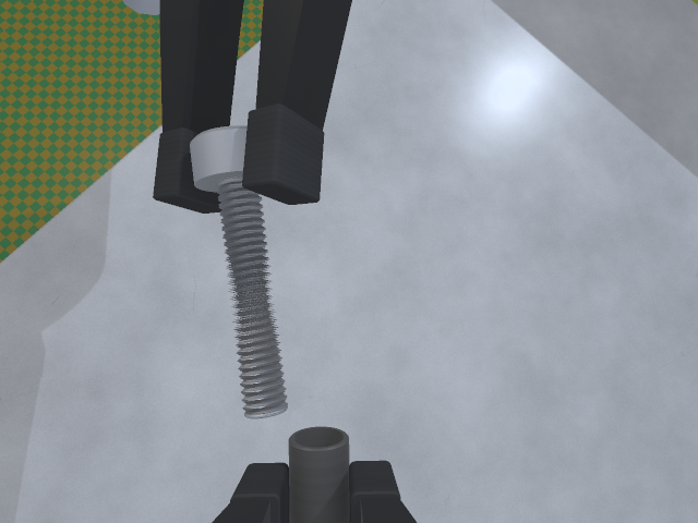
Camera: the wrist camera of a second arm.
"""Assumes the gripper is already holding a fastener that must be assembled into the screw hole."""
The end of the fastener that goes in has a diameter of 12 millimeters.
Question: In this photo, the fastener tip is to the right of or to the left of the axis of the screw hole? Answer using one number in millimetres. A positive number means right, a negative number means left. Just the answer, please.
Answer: -14
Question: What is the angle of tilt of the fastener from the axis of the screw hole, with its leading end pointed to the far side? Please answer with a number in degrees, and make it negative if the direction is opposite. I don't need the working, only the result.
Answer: -4
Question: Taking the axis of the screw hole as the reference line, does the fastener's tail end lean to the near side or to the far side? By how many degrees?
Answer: Far side, 4°
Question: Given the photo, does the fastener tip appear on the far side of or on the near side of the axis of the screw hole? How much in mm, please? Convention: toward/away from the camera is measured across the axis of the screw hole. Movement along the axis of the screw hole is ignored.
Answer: Far side, 2 mm
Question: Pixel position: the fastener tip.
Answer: (266, 412)
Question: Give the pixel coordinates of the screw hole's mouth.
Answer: (318, 437)
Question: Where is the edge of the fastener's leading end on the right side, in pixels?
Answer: (288, 408)
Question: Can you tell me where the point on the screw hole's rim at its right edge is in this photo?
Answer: (343, 435)
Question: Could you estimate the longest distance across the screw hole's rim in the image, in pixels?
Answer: 50 px
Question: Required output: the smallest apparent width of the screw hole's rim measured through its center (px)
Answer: 19 px
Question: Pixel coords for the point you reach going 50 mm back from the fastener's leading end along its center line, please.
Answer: (243, 226)
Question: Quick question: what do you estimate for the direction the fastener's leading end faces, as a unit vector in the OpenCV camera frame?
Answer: [0.13, 0.99, -0.05]
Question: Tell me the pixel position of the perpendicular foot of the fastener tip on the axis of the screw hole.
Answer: (318, 411)
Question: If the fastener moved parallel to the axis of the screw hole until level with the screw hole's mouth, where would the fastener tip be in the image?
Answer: (266, 437)
